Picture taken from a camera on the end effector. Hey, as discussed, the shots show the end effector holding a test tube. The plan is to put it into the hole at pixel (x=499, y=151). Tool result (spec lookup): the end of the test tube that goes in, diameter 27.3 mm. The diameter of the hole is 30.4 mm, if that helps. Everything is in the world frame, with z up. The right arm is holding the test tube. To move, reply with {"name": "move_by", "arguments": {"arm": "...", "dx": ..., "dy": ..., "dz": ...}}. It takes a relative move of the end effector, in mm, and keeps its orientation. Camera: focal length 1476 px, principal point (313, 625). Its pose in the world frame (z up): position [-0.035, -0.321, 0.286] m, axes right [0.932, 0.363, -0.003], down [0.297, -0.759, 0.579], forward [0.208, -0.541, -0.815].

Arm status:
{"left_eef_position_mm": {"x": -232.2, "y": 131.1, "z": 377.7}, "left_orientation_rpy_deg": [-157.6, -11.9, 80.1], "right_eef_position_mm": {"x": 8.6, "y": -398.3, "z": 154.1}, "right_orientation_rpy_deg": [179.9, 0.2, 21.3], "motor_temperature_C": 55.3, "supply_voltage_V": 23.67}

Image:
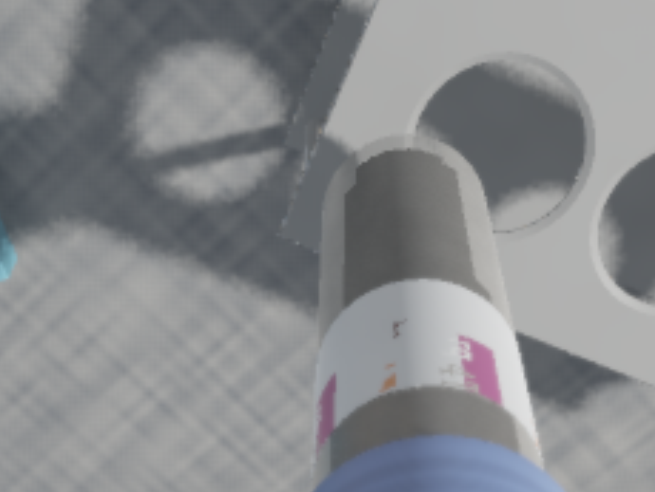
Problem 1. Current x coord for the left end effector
-232.2 mm
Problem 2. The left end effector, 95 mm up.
{"name": "move_by", "arguments": {"arm": "left", "dx": 0.0, "dy": 0.0, "dz": 95.0}}
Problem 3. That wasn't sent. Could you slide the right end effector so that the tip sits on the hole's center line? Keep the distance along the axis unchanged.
{"name": "move_by", "arguments": {"arm": "right", "dx": 14.2, "dy": 11.0, "dz": 0.0}}
